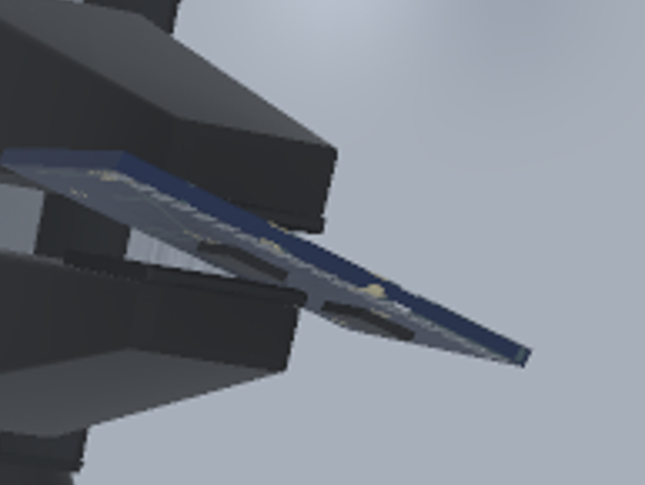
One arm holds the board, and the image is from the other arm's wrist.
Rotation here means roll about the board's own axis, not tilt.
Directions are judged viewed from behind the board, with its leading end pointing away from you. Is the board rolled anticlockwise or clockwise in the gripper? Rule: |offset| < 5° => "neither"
anticlockwise

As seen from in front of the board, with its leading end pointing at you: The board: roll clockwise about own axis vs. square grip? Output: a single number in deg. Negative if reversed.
14

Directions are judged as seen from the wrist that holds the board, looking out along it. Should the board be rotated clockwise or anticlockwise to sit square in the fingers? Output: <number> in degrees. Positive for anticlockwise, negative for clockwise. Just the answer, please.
-14

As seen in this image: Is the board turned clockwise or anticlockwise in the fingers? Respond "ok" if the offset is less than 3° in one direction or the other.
clockwise
